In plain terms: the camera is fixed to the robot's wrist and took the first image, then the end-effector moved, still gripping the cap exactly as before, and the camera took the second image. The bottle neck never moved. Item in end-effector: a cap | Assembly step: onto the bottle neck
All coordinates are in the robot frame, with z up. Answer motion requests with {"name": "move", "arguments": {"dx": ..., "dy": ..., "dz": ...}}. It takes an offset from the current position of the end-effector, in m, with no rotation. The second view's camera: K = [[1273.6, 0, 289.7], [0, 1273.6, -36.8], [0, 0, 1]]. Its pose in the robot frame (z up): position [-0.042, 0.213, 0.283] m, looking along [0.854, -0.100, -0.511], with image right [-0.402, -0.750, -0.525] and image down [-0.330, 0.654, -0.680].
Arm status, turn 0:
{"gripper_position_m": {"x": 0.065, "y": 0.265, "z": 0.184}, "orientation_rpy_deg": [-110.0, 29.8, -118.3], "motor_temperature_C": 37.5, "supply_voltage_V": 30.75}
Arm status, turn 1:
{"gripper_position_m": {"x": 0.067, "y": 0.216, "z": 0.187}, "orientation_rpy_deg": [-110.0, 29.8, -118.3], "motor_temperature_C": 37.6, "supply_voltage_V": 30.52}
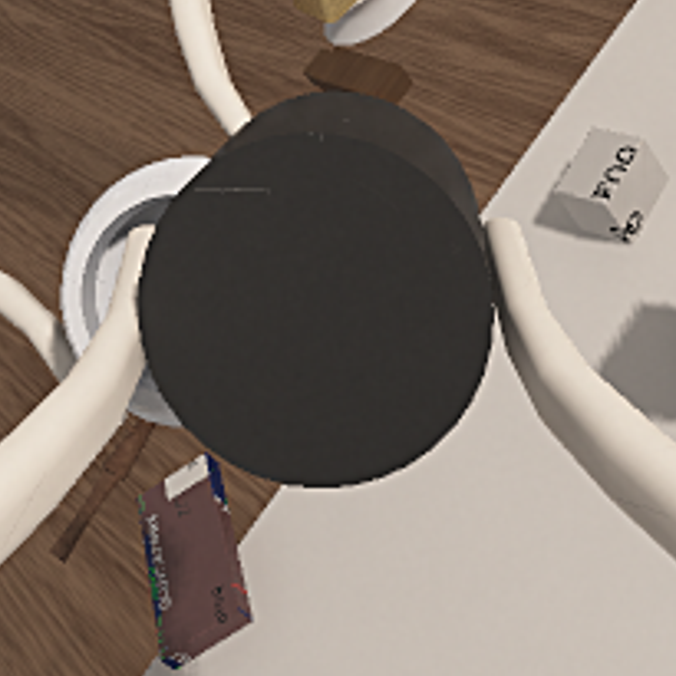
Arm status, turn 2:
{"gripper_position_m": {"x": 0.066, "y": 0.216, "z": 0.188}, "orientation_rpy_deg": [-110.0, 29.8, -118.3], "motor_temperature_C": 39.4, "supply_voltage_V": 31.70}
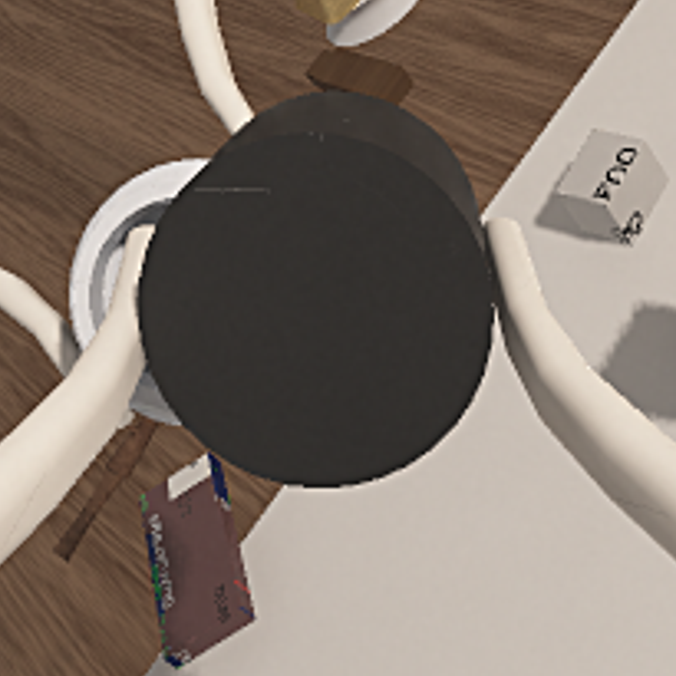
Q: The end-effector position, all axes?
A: {"x": 0.066, "y": 0.216, "z": 0.188}
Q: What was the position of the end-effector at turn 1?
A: {"x": 0.067, "y": 0.216, "z": 0.187}
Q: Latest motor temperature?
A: 39.4 C
